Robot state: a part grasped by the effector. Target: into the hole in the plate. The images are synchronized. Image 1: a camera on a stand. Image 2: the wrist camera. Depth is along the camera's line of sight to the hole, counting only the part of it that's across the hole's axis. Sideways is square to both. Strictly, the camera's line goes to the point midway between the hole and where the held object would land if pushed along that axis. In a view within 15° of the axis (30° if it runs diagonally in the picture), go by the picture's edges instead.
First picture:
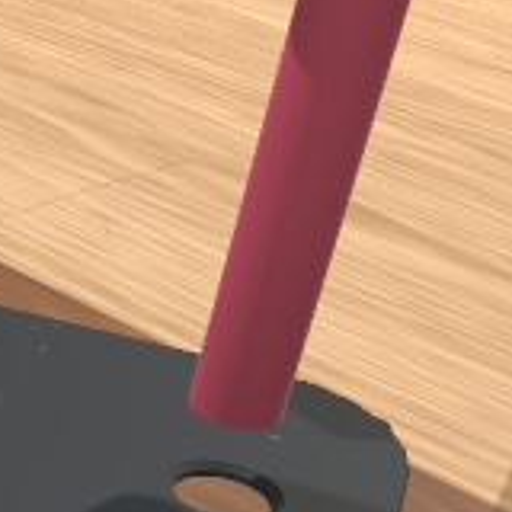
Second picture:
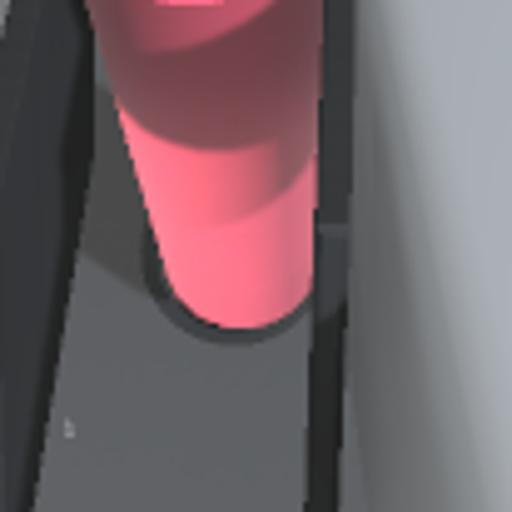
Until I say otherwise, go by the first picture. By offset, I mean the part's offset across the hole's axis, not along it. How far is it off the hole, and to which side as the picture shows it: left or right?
1.4 mm to the left
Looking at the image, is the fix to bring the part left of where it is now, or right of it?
The fix is to bring it right.
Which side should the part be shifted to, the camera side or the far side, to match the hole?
The camera side, 1.1 mm.
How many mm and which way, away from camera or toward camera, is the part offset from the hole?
1.1 mm away from the camera.
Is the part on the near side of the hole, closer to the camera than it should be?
No
